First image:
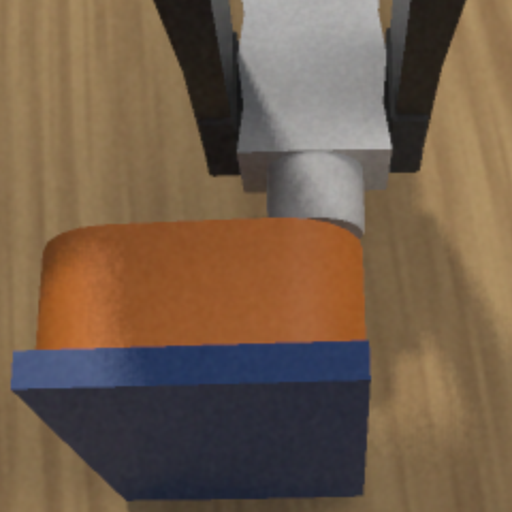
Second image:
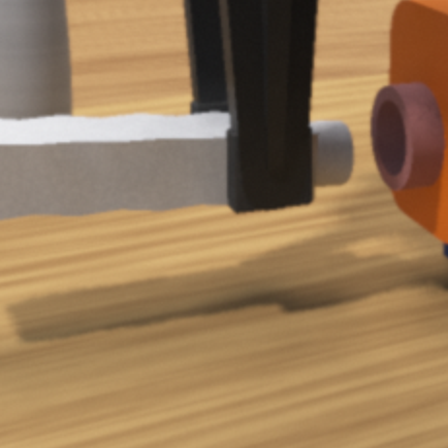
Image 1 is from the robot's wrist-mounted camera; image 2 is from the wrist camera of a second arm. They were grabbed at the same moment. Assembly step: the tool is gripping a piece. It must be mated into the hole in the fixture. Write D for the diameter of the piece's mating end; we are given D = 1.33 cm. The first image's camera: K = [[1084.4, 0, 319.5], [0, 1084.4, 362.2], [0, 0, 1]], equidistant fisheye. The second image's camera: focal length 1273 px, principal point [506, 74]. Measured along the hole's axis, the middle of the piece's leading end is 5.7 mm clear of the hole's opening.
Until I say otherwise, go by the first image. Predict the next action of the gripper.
Swing the piece's rear end 4° further from the camera, pivoting on its leading end. Shift the piece 12 mm to the left and 5 mm nearer to the camera. Then slide it straight in.
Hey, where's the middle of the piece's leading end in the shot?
[316, 235]
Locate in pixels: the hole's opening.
[228, 260]
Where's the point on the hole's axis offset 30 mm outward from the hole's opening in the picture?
[231, 66]
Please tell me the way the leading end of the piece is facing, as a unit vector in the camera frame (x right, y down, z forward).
[0.02, 0.97, -0.25]
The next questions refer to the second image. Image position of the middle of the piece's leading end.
[342, 152]
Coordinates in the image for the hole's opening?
[390, 137]
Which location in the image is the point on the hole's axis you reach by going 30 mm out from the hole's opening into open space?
[243, 153]
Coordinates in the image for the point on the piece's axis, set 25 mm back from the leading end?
[222, 157]
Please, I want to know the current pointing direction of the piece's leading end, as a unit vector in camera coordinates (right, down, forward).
[0.87, -0.01, 0.49]
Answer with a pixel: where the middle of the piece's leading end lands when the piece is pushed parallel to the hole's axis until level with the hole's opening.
[368, 150]
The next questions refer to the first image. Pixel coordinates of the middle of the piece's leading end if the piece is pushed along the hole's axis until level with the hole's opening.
[317, 274]
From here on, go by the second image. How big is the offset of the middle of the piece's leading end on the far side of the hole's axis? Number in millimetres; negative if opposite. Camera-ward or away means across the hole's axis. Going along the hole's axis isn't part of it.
12
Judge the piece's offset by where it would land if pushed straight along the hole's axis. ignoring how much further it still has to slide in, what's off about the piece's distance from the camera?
it's too far
